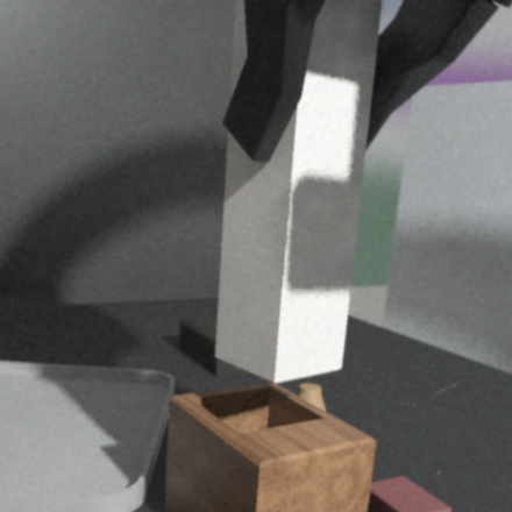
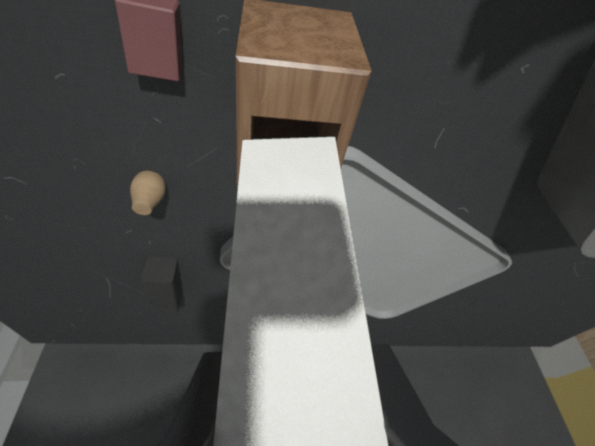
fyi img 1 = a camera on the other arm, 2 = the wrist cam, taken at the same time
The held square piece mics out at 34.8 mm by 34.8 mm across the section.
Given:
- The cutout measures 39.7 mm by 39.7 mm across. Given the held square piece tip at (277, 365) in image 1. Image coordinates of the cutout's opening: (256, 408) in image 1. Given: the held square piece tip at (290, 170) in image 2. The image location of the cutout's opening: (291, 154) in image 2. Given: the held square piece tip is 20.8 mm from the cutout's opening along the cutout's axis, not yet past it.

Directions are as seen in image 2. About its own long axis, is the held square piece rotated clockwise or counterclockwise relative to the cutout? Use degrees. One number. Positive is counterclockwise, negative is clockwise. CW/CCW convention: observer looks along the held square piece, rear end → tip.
8
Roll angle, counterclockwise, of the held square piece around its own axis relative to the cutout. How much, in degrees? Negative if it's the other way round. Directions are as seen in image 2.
8
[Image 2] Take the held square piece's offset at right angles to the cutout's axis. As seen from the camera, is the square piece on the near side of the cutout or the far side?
near
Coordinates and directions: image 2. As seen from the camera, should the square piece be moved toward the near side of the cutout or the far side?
far
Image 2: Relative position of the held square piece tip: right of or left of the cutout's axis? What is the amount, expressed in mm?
left, 1 mm
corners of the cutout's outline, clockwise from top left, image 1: (190, 398), (270, 387), (324, 418), (239, 433)
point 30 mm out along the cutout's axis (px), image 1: (262, 337)
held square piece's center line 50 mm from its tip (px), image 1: (288, 236)
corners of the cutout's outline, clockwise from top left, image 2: (251, 115), (341, 123), (324, 186), (249, 181)
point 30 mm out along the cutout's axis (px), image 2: (293, 201)
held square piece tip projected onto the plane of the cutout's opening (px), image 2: (288, 139)
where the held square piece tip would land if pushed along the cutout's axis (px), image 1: (273, 414)
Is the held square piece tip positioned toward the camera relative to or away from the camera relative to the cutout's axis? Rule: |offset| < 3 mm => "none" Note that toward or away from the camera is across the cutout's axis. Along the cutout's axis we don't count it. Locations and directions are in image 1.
toward
